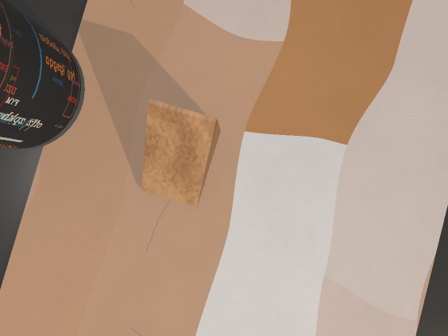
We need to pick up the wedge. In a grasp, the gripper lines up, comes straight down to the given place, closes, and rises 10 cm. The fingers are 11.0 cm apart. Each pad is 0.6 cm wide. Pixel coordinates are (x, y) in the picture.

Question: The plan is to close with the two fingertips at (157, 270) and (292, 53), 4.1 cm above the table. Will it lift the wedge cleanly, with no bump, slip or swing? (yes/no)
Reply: no
